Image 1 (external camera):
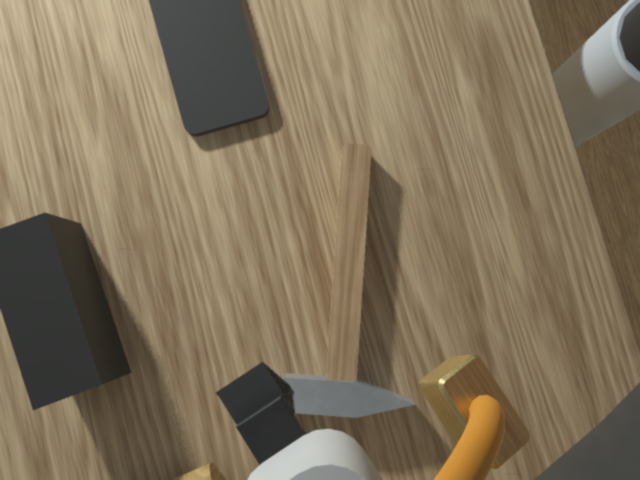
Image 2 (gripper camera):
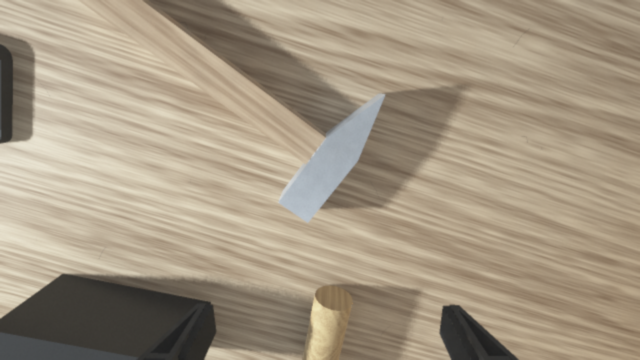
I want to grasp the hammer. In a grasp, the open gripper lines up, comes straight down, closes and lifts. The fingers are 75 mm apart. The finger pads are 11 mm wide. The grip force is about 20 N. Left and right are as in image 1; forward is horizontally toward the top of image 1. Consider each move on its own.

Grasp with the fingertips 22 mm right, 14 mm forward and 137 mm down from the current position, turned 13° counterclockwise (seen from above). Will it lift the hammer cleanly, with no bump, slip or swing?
No

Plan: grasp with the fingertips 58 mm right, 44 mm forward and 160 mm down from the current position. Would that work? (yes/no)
no
